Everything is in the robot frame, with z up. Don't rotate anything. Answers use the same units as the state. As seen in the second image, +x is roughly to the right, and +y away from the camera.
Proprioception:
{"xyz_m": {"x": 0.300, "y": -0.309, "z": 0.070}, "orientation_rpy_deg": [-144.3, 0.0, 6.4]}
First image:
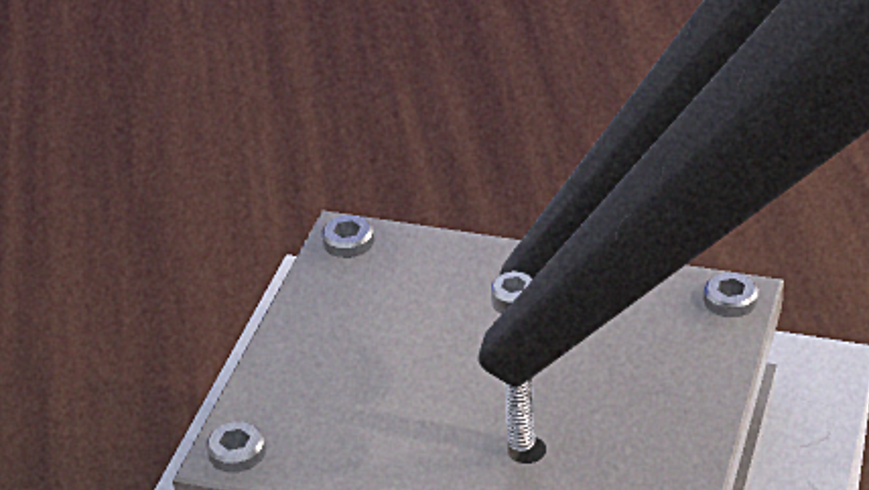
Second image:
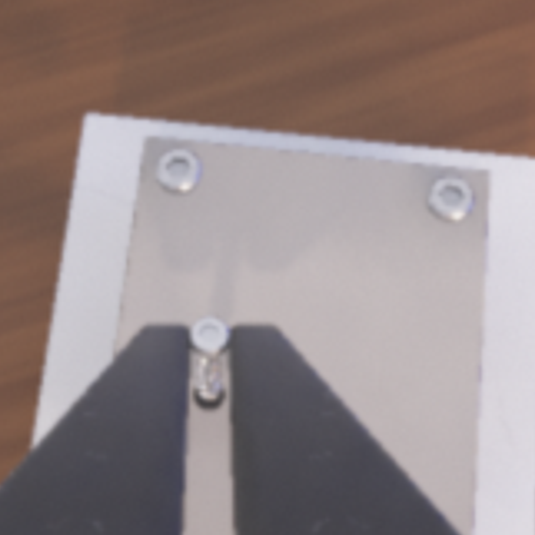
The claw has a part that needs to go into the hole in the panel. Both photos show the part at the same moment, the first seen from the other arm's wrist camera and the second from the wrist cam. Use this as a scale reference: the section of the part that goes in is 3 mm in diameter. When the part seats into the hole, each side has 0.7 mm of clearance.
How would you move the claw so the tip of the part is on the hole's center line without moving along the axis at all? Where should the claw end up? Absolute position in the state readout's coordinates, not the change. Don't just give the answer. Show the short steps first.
Now at {"x": 0.300, "y": -0.309, "z": 0.070}
Move by {"x": 0.000, "y": -0.001, "z": 0.000}
x: 0.300 + 0.000 = 0.300
y: -0.309 - 0.001 = -0.310
z: 0.070 + 0.000 = 0.070
=> {"x": 0.300, "y": -0.310, "z": 0.070}
